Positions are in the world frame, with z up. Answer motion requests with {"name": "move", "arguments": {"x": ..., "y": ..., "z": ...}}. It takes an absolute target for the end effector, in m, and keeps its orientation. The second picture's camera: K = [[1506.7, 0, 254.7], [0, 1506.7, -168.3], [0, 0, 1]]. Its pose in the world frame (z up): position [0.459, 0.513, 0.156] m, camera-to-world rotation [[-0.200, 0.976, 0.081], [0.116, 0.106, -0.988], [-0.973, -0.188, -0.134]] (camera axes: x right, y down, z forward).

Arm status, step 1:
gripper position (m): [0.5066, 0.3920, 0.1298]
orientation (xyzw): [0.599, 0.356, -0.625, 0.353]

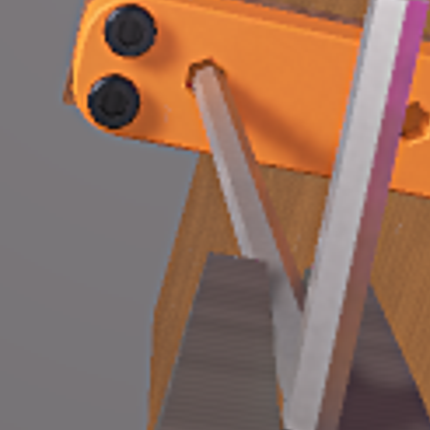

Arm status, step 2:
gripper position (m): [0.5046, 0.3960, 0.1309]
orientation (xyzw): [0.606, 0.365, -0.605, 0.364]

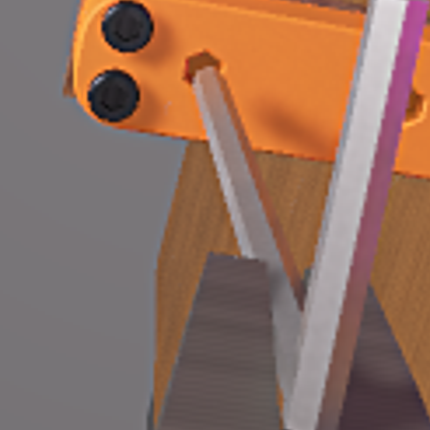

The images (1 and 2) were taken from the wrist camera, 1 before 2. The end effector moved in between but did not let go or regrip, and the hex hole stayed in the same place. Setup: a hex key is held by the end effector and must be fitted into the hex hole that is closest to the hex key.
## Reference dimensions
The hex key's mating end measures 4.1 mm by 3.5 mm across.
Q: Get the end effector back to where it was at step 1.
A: {"name": "move", "arguments": {"x": 0.5066, "y": 0.3920, "z": 0.1298}}

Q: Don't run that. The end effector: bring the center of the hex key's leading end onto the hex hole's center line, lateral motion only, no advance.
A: {"name": "move", "arguments": {"x": 0.5046, "y": 0.3960, "z": 0.1311}}
